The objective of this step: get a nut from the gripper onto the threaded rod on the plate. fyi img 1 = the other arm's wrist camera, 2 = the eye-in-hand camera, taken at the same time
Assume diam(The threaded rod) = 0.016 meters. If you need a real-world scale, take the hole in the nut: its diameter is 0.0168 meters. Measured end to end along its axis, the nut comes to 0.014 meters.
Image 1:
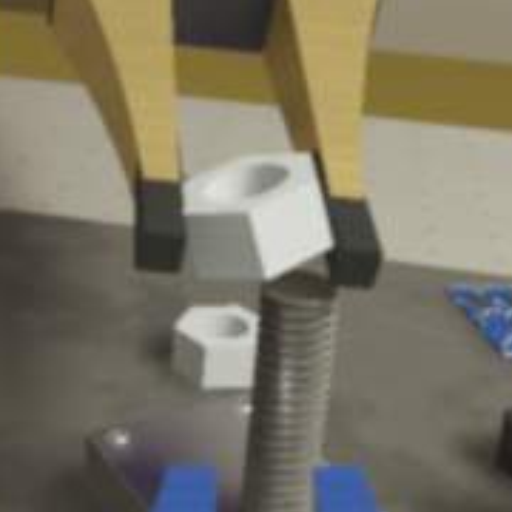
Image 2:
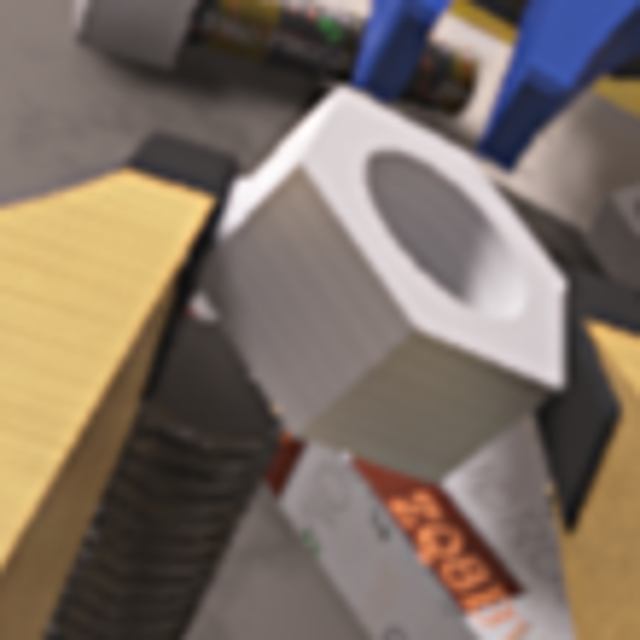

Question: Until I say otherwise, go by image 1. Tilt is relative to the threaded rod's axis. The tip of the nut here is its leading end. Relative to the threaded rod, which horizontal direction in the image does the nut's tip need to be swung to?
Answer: Left
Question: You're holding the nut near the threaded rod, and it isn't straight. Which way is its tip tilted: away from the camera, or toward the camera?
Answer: away
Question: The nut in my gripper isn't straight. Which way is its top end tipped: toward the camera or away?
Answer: Toward the camera.
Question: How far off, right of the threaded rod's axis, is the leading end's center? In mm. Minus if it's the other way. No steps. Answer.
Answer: -7.8
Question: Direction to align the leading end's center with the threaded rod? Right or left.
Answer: right
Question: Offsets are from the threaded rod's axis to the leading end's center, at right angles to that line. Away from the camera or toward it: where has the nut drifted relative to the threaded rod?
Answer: Toward it
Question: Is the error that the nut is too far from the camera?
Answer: No
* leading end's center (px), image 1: [263, 246]
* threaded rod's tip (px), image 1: [300, 284]
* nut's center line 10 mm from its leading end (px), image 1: [251, 199]
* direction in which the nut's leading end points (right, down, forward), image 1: [0.24, 0.93, 0.29]
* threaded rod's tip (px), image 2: [209, 372]
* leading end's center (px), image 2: [334, 334]
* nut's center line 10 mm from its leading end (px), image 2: [415, 258]
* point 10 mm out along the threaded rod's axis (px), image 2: [249, 280]
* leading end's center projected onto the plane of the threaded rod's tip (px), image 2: [300, 405]
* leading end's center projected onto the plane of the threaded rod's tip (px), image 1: [259, 284]
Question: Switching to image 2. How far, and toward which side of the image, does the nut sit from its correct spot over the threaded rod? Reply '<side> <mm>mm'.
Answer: right 8.0mm
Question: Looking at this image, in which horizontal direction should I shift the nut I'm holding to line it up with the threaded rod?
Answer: To the left.
